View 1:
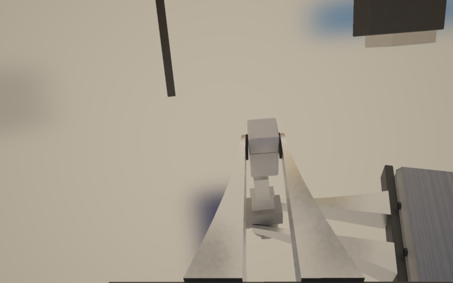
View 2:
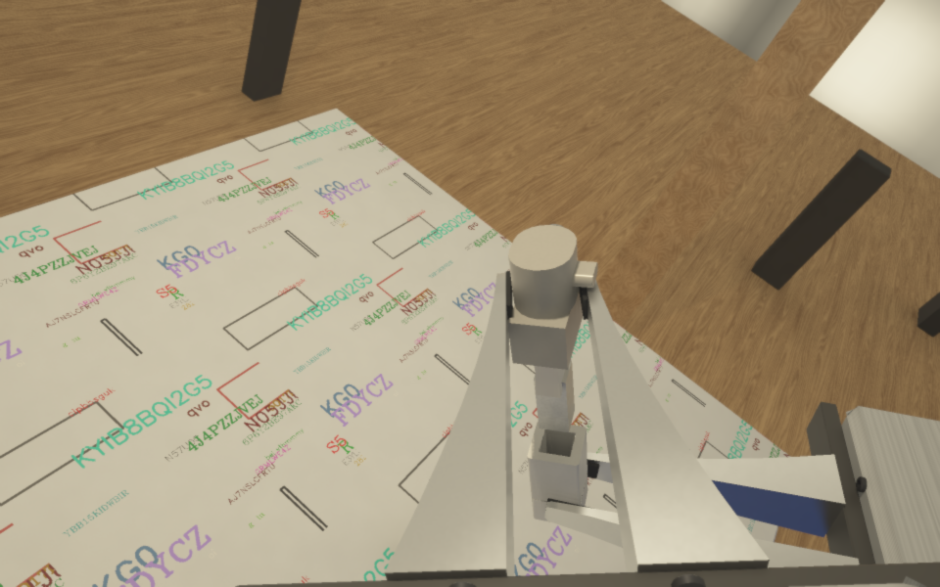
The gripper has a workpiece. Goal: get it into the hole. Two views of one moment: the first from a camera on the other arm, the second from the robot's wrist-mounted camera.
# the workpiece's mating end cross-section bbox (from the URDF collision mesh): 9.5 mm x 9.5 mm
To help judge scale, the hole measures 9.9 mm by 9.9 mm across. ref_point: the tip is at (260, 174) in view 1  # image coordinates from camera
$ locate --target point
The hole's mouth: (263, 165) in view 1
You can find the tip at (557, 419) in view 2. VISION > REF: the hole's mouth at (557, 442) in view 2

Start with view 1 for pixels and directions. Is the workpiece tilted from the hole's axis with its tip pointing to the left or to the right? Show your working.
Tip at (260, 174)
50 mm back along its center line: (264, 216)
If it were straight, that would be at (261, 216)
The difference has a component of 2.3 px to the right
At about 1.36 px/mm, that's 2.3 / 1.36 = 1.7 mm
Its tail end leans asin(1.7 / 50) = 2° that way, so its tip points to the left
=> Left
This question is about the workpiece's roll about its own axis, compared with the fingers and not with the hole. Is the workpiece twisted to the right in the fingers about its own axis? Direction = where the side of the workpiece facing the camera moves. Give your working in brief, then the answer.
Across its tip, its midline runs from (253, 175) to (267, 173)
Square in the fingers, that would run from (253, 173) to (267, 175)
So it's rolled about 16° to the right
=> Yes
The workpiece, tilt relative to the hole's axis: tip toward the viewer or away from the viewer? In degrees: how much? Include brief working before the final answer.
Tip at (260, 174)
50 mm back along its center line: (264, 216)
If it were straight, that would be at (261, 216)
The difference has a component of 0.7 px away from the viewer
At about 1.18 px/mm, that's 0.7 / 1.18 = 0.6 mm
Its tail end leans asin(0.6 / 50) = 1° that way, so its tip points toward the viewer
=> 1° toward
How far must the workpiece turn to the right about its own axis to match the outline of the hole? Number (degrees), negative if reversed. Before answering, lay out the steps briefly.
Across its tip, its midline runs from (253, 175) to (267, 173)
Matched to the hole, that would run from (253, 174) to (267, 173)
So it's rolled about 1° to the right
=> -1
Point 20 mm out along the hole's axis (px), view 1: (263, 185)
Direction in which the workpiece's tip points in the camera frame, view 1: [-0.13, -0.69, -0.71]
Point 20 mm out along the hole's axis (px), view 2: (554, 397)
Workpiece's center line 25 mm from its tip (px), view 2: (552, 362)
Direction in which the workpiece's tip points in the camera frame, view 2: [0.13, 0.79, 0.60]
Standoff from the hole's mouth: 8.1 mm
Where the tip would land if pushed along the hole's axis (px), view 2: (558, 437)
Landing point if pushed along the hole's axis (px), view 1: (260, 165)
